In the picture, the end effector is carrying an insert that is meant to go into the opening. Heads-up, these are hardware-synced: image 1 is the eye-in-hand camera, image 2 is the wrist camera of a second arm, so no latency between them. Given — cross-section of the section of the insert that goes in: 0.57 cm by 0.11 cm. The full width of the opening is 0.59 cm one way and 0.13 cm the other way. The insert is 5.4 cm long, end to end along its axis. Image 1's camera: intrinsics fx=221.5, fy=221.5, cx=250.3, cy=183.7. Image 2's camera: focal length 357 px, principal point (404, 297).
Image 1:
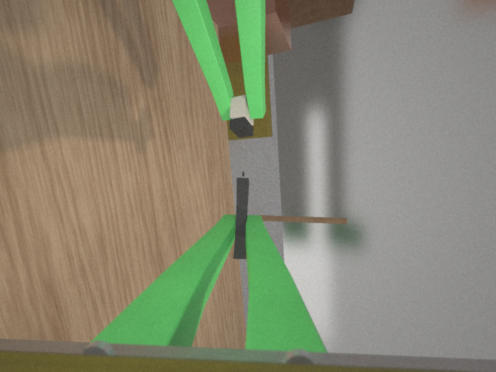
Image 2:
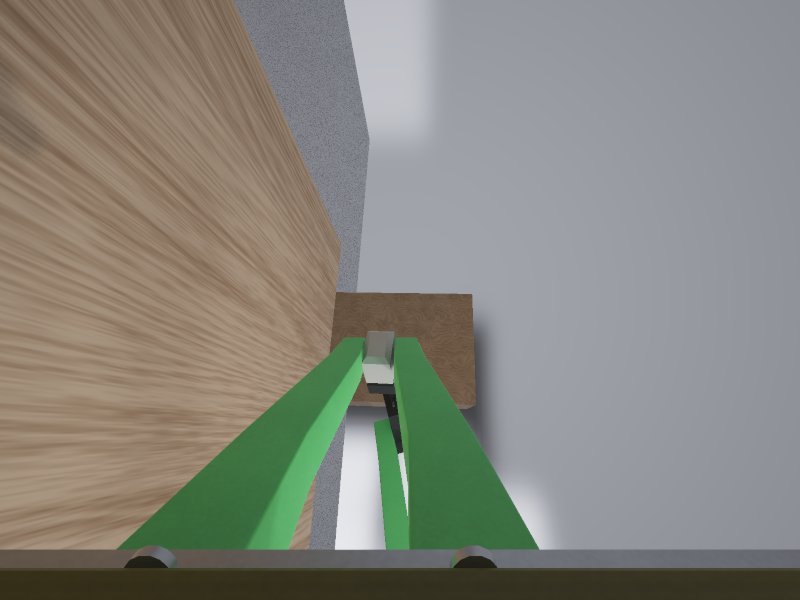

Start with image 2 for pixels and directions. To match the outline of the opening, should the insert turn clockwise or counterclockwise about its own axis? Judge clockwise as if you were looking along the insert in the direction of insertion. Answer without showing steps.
counterclockwise

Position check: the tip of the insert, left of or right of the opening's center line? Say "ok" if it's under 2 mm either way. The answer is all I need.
ok

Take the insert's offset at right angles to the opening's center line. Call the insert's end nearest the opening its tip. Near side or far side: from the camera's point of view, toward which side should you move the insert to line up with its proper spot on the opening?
Near side

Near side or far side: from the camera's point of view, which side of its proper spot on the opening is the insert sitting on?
Far side

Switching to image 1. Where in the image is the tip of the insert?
(243, 172)

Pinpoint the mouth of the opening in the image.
(241, 132)

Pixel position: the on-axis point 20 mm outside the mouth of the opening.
(240, 160)

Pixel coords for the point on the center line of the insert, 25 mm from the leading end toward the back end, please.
(242, 210)

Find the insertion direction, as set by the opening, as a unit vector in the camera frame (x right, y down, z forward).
[0.03, -0.97, 0.22]

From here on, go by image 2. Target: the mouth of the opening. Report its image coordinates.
(384, 377)

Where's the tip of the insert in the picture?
(391, 397)

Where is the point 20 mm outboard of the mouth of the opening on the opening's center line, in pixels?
(389, 400)

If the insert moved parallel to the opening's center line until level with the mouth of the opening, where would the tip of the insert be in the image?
(386, 367)

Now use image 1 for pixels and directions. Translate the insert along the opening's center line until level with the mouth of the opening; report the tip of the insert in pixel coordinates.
(244, 135)
